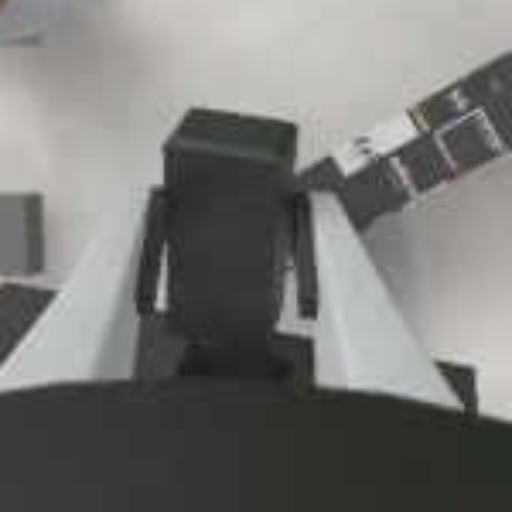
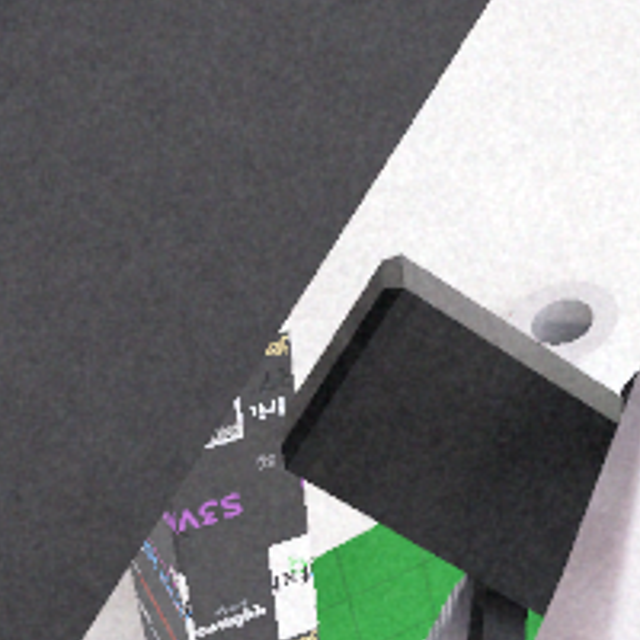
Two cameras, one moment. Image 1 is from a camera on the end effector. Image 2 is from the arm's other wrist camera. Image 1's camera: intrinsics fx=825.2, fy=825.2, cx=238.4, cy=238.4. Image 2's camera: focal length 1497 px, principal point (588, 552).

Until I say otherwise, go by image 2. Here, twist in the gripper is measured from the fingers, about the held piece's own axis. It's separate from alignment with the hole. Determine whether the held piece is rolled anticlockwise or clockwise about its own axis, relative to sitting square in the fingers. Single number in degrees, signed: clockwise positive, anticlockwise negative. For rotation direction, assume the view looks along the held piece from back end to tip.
14
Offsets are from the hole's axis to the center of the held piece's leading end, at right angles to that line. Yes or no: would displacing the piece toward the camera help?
Yes
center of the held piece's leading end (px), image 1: (225, 325)
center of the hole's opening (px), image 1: (234, 374)
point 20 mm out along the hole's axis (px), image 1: (238, 274)
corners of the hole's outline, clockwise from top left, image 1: (192, 340), (294, 359), (279, 413), (170, 391)
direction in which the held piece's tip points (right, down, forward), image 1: [-0.04, 0.82, 0.58]
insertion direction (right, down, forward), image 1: [-0.04, 0.82, 0.57]
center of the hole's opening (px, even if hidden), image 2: (232, 345)
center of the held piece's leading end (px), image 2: (332, 350)
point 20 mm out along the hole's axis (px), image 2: (467, 484)
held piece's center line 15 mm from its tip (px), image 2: (500, 453)
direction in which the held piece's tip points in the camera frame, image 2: [-0.81, -0.48, -0.33]
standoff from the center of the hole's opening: 6.6 mm
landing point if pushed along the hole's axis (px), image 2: (253, 303)
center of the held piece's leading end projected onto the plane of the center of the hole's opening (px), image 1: (224, 356)
